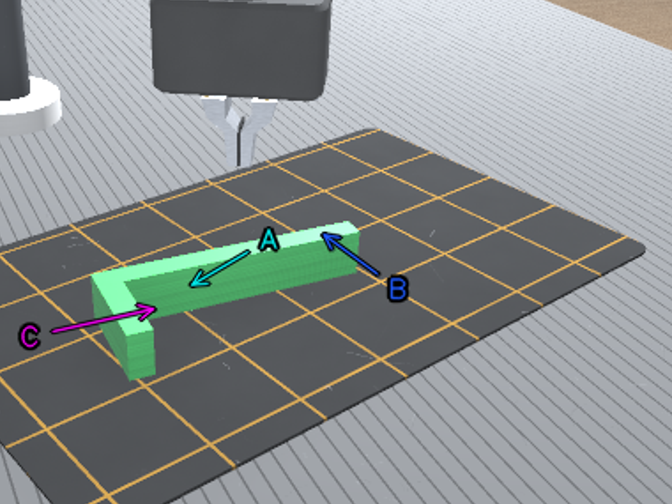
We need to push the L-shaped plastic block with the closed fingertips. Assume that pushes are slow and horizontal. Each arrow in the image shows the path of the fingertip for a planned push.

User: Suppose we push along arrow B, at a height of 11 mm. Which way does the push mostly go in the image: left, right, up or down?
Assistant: left

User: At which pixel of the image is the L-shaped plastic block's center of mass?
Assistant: [207, 285]

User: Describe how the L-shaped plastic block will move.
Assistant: It slides, and turns counterclockwise by about 20° (seen from above).
